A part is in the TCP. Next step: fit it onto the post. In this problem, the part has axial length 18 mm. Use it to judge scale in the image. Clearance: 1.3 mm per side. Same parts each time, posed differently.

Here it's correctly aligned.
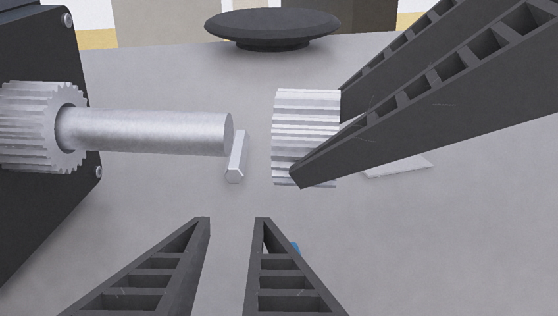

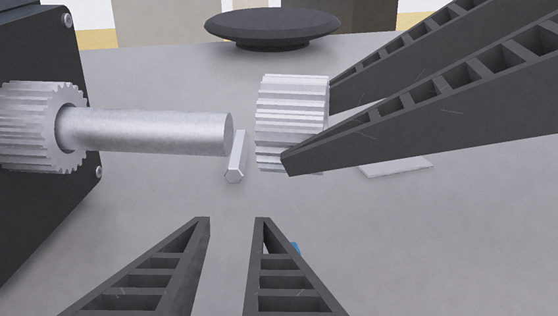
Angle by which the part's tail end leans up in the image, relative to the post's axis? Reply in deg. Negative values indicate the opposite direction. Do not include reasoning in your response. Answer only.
-0.8
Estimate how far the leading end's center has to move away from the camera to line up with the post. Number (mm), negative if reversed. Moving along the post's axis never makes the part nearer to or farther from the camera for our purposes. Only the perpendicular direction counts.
1.2
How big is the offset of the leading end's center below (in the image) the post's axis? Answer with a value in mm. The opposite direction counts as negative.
-3.9
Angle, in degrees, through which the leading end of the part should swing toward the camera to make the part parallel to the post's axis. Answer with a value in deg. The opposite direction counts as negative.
2.0
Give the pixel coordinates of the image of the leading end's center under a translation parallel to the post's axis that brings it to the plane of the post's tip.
(228,121)

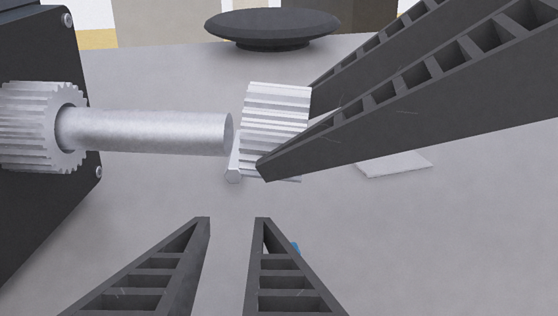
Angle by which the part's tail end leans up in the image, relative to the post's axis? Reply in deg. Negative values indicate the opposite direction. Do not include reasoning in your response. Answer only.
-3.8
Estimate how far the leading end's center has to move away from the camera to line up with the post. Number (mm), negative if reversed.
-1.0
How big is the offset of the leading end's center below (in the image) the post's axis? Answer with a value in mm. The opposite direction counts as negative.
-1.9
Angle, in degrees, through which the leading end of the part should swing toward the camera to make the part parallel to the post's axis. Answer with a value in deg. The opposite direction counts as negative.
-3.1
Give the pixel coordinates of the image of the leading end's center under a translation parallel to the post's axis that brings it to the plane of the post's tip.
(229,128)
